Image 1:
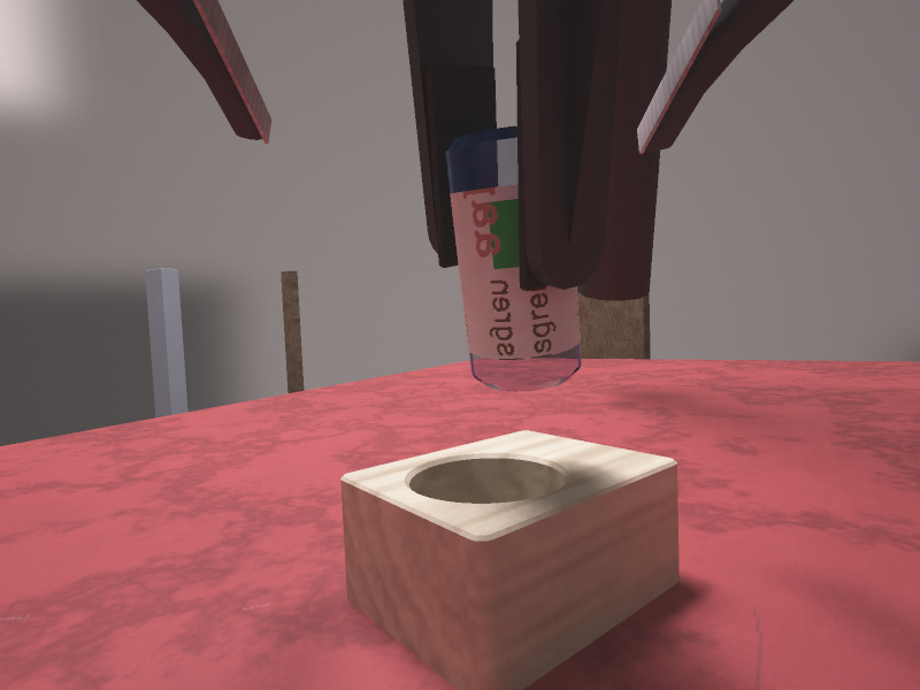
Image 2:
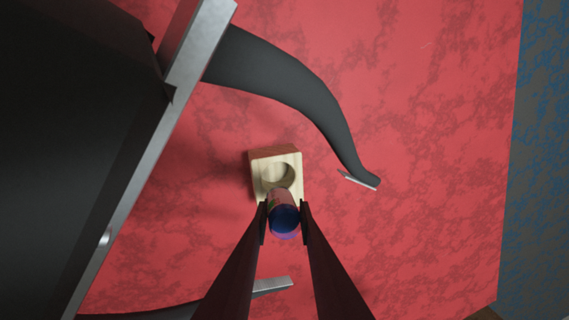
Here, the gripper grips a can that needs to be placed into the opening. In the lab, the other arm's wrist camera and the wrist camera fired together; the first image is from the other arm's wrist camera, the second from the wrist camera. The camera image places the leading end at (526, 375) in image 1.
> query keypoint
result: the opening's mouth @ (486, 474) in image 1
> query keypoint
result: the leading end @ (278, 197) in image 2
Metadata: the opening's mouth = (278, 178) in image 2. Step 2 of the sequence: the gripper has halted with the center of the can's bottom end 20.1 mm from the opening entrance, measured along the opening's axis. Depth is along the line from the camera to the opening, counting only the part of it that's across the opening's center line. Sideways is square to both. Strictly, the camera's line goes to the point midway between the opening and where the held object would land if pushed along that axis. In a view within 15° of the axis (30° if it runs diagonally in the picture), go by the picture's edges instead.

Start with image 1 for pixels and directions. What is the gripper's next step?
Swing the can's back end 4° right and 12° away from the camera, pivoting on its leading end. Shift the can 9.0 mm left. Then slide it straight in.
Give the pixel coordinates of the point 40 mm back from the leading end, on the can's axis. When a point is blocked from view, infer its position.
(508, 174)
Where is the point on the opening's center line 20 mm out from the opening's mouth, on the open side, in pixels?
(482, 378)
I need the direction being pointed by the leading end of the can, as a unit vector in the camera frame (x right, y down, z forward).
[0.12, 0.96, 0.25]
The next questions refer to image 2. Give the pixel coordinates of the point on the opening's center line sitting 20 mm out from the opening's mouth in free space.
(284, 188)
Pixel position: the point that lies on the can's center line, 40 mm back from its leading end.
(284, 220)
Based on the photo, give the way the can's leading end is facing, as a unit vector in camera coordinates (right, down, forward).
[-0.12, -0.22, 0.97]
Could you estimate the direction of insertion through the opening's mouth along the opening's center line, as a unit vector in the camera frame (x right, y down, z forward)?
[-0.25, -0.38, 0.89]
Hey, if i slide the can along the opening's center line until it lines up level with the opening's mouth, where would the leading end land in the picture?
(274, 186)
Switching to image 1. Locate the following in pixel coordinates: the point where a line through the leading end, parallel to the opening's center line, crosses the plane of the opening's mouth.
(529, 471)
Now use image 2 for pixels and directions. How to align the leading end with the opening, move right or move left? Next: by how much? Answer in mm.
Right, 7.0 mm
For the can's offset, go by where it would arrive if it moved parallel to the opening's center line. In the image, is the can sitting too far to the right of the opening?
No
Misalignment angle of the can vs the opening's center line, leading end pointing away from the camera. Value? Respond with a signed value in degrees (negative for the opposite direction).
+12
